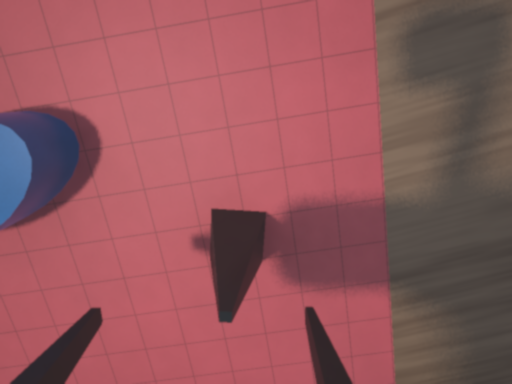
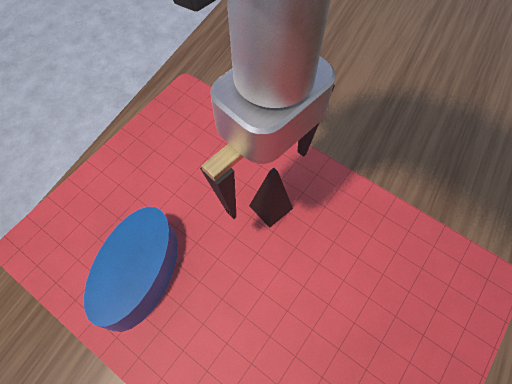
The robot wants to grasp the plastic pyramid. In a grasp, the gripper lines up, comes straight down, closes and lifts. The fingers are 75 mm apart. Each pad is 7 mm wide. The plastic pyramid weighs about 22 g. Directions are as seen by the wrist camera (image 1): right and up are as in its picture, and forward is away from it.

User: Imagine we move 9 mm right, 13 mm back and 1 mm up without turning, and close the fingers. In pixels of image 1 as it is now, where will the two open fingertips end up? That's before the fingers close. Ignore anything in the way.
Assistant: (110, 326) and (338, 325)

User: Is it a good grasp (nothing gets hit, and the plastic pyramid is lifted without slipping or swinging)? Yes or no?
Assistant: No

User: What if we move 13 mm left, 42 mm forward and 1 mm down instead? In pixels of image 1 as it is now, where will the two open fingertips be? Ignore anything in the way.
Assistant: (114, 285) and (266, 285)

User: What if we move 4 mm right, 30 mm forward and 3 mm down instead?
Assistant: (139, 298) and (303, 297)

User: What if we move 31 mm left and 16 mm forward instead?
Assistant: (45, 300) and (225, 299)
